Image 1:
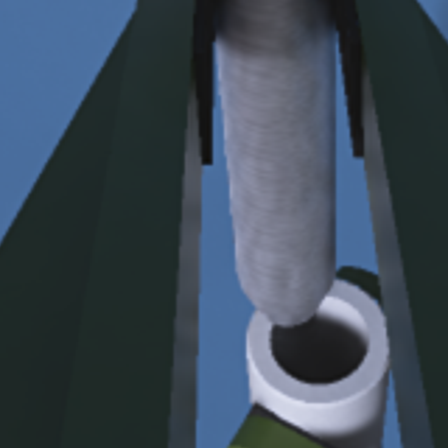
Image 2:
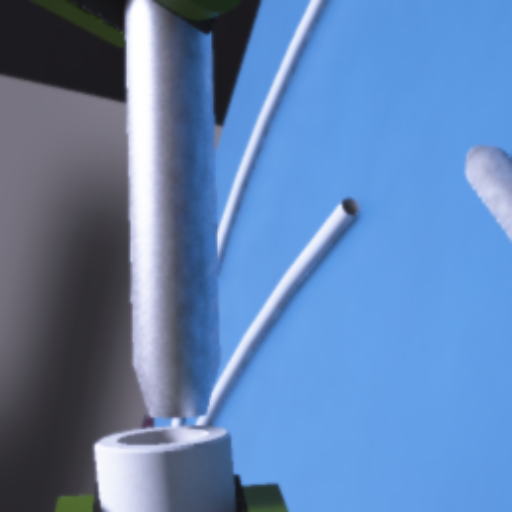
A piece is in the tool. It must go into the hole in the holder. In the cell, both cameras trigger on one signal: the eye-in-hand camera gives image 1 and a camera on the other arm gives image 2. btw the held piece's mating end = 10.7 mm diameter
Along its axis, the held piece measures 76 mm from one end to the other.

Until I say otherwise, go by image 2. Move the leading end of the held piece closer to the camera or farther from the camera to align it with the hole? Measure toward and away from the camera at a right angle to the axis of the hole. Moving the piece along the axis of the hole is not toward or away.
Closer

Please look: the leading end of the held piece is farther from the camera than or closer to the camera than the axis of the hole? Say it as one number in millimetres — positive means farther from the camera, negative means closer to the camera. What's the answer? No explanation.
+5.1

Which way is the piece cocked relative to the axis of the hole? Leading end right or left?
Left

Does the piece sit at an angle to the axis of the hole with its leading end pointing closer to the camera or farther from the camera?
Closer

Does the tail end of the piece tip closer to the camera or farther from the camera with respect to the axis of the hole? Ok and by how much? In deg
Farther, 2.6 degrees

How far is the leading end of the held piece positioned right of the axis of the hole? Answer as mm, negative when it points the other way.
+2.1

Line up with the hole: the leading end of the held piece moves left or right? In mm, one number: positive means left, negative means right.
+2.1
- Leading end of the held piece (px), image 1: (288, 298)
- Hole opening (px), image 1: (319, 339)
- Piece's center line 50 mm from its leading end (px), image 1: (274, 11)
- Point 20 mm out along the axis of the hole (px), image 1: (319, 259)
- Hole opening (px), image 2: (162, 436)
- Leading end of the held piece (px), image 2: (178, 415)
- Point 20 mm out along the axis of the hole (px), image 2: (147, 269)
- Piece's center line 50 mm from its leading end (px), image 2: (168, 15)
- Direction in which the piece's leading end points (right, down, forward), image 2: [0.02, 1.00, 0.05]
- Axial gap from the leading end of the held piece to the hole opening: 1.7 mm
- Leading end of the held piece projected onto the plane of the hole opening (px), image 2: (179, 428)
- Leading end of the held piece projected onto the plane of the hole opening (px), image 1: (288, 305)

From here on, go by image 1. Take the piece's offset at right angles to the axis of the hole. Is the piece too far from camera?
Yes

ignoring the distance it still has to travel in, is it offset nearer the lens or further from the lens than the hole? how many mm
further from the lens, 4.4 mm
